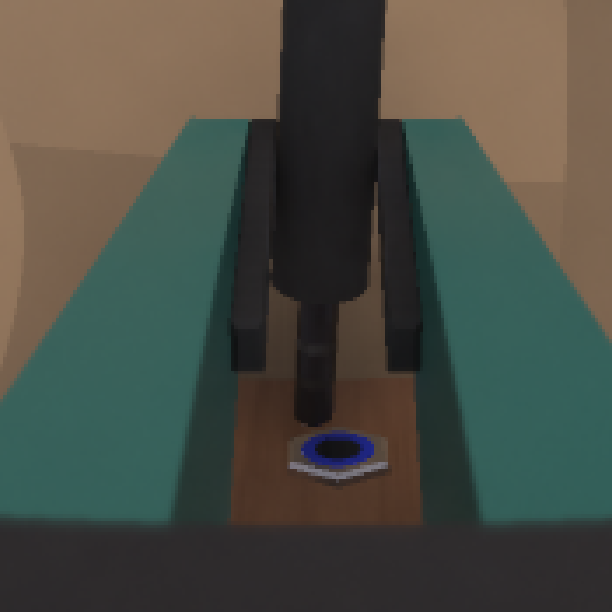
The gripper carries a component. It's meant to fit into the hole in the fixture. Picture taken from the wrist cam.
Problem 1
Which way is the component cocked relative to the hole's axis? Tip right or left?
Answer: left
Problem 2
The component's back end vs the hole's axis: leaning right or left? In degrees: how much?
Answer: right, 3 deg
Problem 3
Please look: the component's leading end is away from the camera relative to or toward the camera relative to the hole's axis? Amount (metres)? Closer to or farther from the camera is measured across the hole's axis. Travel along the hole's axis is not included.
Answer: away, 0.0007 m
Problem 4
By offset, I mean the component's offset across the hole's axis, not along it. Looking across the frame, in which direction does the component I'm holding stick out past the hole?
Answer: To the left.
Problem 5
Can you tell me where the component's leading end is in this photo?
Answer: (312, 419)
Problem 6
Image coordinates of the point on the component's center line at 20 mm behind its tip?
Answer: (323, 218)
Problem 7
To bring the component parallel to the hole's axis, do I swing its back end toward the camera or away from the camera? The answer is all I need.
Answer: away
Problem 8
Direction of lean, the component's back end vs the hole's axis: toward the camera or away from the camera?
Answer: toward
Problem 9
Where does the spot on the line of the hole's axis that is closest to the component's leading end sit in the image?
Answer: (337, 422)
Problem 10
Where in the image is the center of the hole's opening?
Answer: (338, 449)
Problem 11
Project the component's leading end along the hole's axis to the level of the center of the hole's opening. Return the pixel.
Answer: (313, 445)
